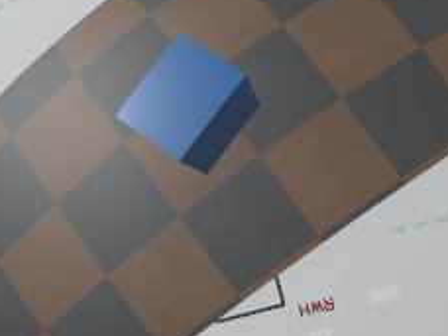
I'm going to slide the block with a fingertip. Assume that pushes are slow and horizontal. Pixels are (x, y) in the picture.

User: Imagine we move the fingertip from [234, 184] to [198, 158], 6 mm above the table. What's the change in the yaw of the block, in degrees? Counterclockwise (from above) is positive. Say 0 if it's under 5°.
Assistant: -32
